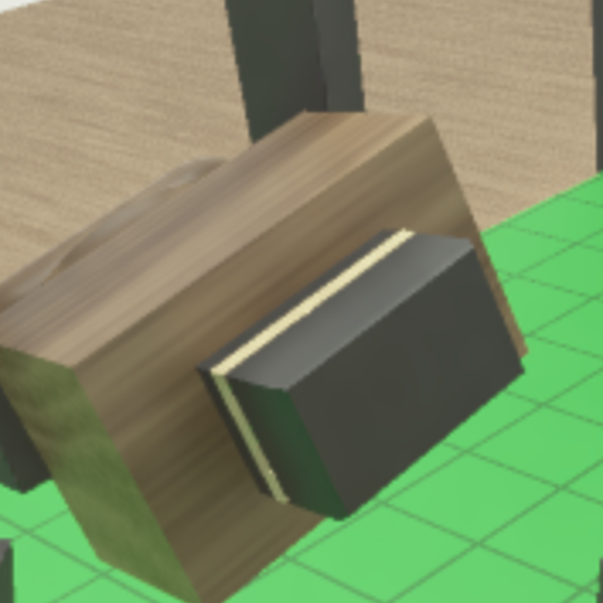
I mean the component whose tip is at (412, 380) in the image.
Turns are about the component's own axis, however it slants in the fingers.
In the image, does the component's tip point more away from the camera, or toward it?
toward
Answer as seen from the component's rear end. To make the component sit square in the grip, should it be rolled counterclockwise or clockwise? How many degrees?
9° counterclockwise
